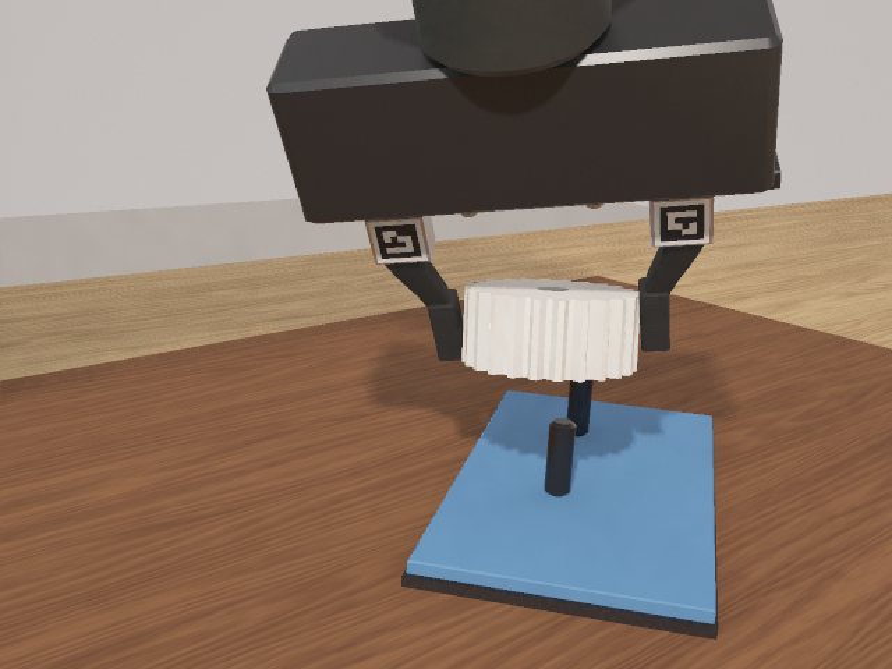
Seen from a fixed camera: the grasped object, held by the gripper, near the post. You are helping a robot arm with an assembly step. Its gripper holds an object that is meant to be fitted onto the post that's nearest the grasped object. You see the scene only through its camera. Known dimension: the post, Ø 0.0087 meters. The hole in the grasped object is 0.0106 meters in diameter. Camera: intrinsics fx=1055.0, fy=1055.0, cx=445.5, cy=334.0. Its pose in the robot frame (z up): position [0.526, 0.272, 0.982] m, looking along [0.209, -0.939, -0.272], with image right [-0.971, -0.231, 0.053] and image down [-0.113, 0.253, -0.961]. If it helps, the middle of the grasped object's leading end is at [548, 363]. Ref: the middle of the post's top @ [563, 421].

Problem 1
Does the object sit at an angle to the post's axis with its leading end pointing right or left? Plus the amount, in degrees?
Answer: 2° right

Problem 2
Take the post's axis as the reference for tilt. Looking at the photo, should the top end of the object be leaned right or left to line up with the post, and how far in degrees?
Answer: Right, 2°

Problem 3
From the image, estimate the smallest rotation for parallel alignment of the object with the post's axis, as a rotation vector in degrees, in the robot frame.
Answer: [-6, -2, 0]

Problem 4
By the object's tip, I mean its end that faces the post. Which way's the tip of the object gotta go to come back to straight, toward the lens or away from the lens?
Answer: Away

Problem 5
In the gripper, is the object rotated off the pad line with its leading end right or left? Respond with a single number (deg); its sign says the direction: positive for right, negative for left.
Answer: -6

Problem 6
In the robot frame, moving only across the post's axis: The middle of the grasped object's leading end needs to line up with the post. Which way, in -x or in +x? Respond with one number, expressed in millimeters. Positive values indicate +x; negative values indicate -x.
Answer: -6

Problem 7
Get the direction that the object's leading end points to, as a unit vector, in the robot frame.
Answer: [-0.04, 0.10, -0.99]

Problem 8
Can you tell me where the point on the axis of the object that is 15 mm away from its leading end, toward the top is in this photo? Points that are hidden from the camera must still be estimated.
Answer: [551, 316]

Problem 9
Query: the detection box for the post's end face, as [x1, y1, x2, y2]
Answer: [554, 417, 572, 424]

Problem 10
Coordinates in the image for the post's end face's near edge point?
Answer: [562, 424]

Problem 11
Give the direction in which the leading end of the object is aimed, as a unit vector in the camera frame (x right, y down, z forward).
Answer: [-0.03, 0.99, 0.17]

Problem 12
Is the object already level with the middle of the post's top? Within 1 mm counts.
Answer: no

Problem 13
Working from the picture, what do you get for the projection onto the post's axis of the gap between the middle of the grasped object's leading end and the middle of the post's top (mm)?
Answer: 20

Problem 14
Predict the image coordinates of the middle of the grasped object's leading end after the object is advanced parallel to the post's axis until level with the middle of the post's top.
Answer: [543, 421]

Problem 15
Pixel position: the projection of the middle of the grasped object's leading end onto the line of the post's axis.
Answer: [568, 363]
